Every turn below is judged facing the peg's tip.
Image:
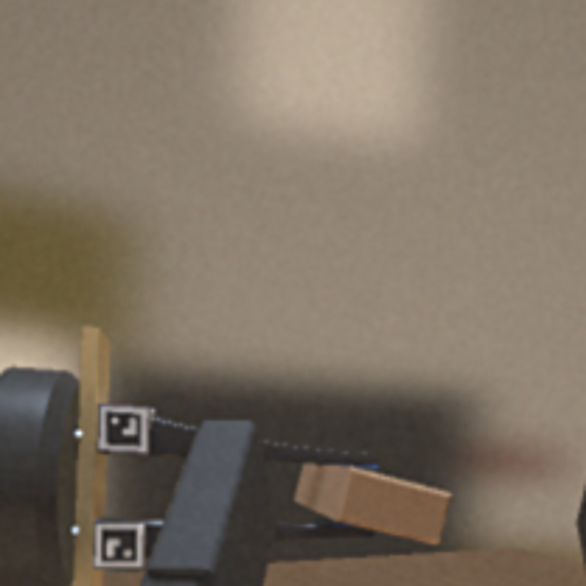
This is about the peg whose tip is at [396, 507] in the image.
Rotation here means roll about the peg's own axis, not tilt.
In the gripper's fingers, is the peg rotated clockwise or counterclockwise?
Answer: clockwise
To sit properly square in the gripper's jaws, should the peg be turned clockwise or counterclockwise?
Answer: counterclockwise
